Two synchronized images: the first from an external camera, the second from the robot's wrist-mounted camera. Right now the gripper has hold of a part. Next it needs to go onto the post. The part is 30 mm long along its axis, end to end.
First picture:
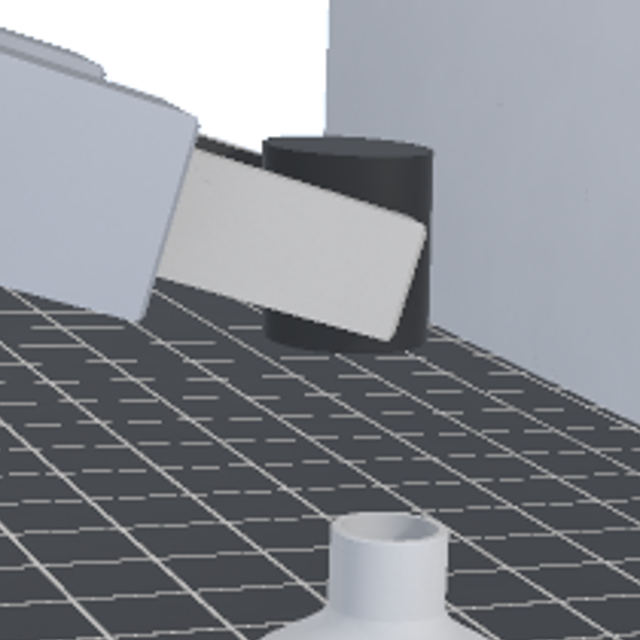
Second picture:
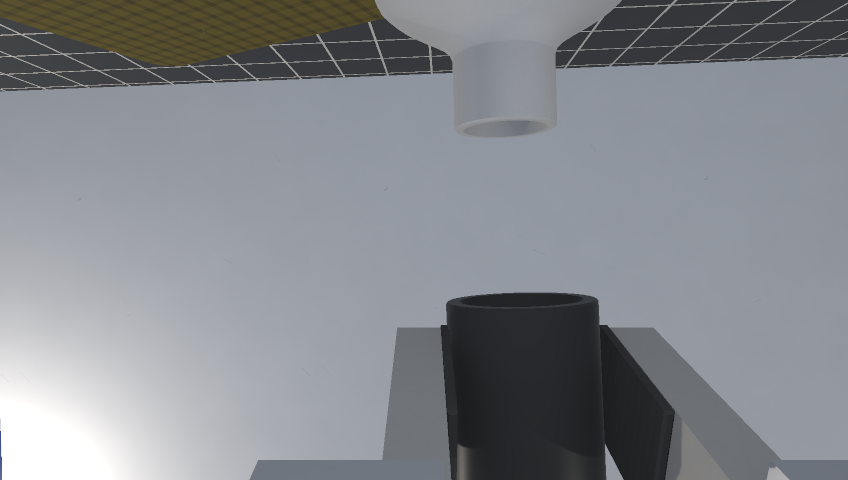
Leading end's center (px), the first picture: (345, 337)
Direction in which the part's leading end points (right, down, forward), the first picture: [-0.08, 0.94, 0.32]
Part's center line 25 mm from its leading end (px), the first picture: (348, 175)
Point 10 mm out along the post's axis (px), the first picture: (393, 467)
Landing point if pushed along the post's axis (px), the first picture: (337, 528)
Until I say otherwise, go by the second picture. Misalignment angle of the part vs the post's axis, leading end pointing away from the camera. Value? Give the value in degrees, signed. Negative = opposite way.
1
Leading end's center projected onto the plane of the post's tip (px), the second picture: (515, 119)
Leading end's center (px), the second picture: (520, 299)
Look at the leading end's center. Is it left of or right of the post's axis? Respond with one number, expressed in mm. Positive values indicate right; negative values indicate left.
2
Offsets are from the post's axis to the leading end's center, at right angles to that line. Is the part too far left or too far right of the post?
right
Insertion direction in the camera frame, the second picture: [-0.03, -1.00, -0.01]
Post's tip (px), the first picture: (390, 526)
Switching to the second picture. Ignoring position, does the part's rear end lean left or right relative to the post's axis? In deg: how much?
Right, 1°
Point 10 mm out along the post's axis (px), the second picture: (506, 182)
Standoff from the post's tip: 31 mm
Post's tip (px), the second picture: (505, 129)
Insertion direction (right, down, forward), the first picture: [-0.10, 0.94, 0.32]
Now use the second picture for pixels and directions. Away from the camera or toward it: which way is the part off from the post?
toward
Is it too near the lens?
Yes
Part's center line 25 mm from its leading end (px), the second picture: (526, 445)
